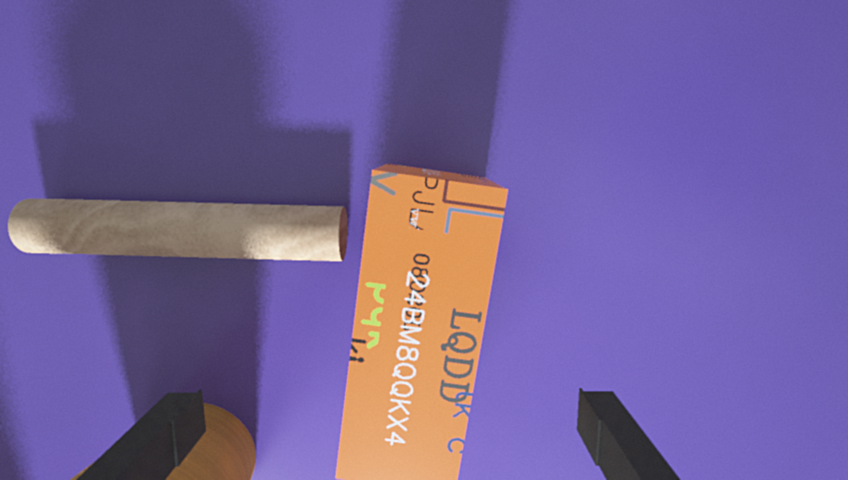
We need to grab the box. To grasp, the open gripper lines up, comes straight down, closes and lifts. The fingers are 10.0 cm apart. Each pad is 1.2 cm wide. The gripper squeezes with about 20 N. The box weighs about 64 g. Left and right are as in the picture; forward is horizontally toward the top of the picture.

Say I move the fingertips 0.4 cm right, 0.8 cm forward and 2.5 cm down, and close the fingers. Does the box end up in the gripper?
No.

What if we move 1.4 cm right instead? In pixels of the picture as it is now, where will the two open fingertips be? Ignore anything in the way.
(257, 410) and (631, 409)

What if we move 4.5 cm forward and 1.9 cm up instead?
(145, 261) and (618, 259)

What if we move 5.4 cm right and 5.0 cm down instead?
(410, 338) and (682, 337)

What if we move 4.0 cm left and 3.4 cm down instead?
(133, 355) and (429, 354)
